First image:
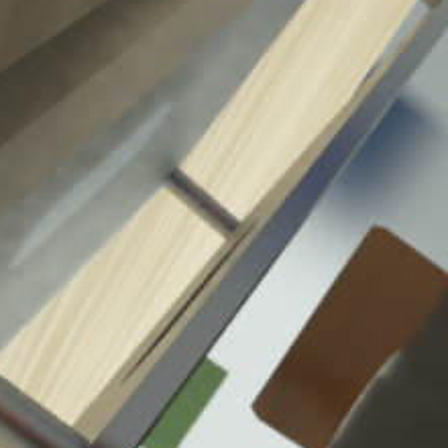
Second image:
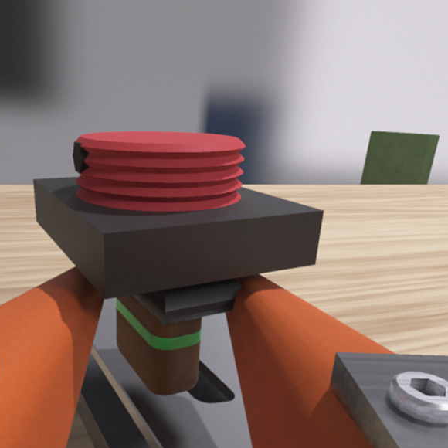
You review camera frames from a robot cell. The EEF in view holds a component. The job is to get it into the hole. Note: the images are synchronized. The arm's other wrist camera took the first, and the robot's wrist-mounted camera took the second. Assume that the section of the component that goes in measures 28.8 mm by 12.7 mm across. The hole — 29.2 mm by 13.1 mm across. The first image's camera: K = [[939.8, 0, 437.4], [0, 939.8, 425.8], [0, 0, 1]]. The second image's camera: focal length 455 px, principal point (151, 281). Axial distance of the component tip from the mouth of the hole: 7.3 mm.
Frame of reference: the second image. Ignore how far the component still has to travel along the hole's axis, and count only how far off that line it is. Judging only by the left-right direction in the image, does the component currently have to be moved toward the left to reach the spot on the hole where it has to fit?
No

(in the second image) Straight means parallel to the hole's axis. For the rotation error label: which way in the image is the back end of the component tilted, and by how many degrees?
Left, 7.3°

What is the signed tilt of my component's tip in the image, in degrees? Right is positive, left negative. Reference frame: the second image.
7.3°

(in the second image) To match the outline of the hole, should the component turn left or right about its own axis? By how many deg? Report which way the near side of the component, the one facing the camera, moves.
0.6° left

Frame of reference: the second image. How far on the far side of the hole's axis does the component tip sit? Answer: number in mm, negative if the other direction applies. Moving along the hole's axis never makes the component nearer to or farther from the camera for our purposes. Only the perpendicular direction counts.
-13

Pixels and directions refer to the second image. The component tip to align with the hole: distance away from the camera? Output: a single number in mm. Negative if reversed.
13

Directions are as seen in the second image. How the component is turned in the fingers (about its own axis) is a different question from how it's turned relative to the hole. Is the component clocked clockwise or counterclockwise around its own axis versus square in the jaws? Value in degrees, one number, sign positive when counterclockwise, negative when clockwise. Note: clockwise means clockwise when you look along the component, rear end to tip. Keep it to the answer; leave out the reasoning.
26.8

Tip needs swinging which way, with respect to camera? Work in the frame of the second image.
Toward the camera.

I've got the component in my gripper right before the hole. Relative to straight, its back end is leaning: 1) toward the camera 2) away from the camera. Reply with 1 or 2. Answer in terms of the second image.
1

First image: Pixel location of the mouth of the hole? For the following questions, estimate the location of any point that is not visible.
(213, 313)

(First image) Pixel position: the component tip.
(314, 311)

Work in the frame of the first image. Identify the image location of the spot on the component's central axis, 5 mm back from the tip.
(351, 336)

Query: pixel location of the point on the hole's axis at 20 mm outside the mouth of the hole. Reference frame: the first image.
(335, 414)

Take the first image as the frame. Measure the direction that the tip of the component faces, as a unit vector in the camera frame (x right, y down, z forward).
[-0.81, -0.56, -0.19]

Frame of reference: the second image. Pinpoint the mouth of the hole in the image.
(193, 374)

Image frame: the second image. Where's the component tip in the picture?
(154, 363)

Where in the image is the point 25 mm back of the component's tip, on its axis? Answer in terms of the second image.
(156, 273)

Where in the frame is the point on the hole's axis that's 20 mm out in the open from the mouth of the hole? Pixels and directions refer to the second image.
(206, 310)

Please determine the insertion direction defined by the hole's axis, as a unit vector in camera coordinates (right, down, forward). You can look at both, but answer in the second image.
[-0.15, 0.94, 0.30]

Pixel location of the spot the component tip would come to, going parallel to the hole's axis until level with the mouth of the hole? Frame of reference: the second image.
(150, 388)

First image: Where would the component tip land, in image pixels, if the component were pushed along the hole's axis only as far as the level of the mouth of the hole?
(263, 267)

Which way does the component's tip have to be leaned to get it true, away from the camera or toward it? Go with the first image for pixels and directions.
Toward

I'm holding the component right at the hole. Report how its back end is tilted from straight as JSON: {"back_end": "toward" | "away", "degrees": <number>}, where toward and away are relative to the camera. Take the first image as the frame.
{"back_end": "toward", "degrees": 6.9}
